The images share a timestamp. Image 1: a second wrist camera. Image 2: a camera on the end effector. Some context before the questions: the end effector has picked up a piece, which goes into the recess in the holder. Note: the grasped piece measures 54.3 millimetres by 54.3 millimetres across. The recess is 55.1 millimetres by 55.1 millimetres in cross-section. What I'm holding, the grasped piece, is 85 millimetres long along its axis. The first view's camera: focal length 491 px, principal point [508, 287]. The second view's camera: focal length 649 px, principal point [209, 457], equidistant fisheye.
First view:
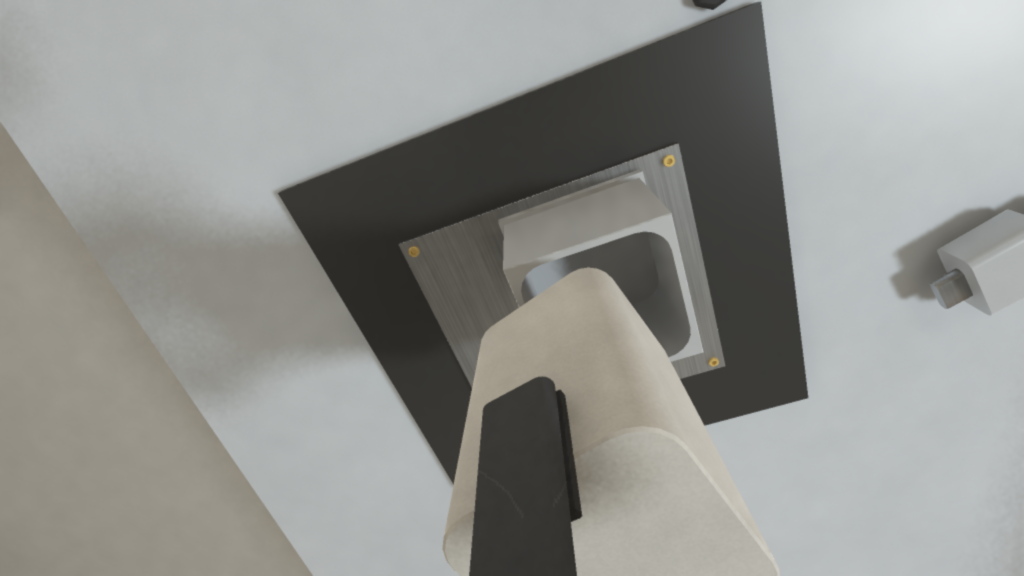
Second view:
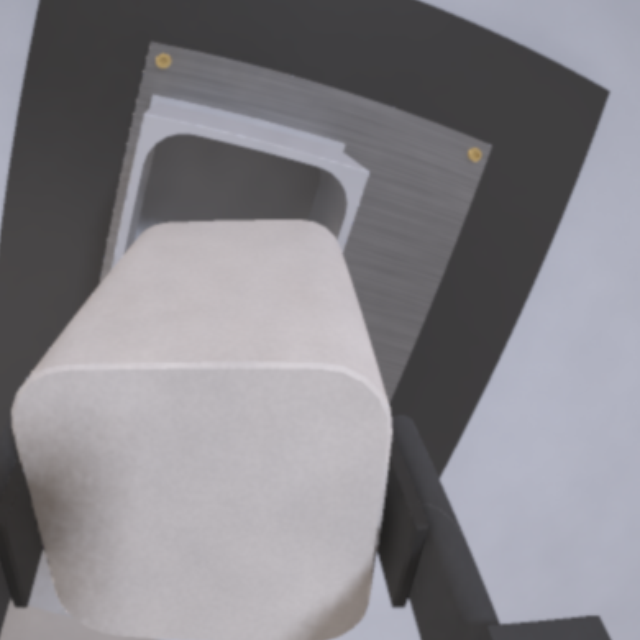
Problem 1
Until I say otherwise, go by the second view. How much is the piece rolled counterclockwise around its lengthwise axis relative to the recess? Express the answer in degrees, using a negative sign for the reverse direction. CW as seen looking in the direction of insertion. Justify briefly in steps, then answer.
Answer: Across its leading end, its midline runs from [139, 321] to [337, 320]
Matched to the recess, that would run from [140, 294] to [332, 346]
So it's rolled about 17° counterclockwise
So: 17
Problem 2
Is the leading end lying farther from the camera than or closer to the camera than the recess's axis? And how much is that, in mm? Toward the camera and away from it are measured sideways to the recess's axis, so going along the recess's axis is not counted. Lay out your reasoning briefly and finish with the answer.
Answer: The second view: leading end at [237, 319], recess at [230, 246]
The first view: leading end at [574, 355], recess at [607, 313]
Let g be the gap along the axis, d the offset away from the second view's camera, and s the offset to the right in the second view
s ≈ -0.2 mm
In the second view it looks 19.6 mm out along the axis: 0.28 g + 0.96 d = 19.6
In the first view it looks 10.5 mm out along the axis: 0.53 g + 0.28 d + 0.8 s = 10.5
Solving: g = 11.0 mm, d = 17.2 mm
So: farther, 17.2 mm
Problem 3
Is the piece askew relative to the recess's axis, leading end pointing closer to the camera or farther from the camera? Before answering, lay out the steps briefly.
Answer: If it were straight, the piece would be seen about 23° from end-on
It's seen about 22° from end-on
Its tail end leans 23 - 22 = 1° closer to the camera, so its leading end points farther from the camera
So: farther
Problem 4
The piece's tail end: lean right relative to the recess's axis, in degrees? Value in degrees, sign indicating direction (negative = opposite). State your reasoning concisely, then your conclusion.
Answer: Leading end at [237, 319]
50 mm back along its center line: [221, 412]
If it were straight, that would be at [247, 418]
The difference has a component of 25.2 px left
At about 5.07 px/mm, that's 25.2 / 5.07 = 5.0 mm
Its tail end leans asin(5.0 / 50) = 6° that way, so its leading end points right
So: -6
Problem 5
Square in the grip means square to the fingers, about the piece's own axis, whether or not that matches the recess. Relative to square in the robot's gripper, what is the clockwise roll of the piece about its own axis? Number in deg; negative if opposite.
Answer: -3
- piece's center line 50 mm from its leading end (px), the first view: [590, 448]
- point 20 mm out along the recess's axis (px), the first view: [618, 343]
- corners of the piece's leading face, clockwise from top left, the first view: [471, 341], [595, 257], [676, 369], [556, 438]
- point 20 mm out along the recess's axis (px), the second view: [232, 269]
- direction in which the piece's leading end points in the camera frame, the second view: [0.10, -0.55, 0.83]
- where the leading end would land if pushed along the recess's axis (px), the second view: [236, 304]
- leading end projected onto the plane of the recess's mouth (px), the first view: [571, 338]
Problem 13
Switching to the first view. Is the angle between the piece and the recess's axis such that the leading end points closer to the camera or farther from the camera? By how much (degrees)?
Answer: farther, 6°
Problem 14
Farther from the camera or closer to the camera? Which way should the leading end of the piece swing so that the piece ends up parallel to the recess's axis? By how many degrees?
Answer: closer, 6°
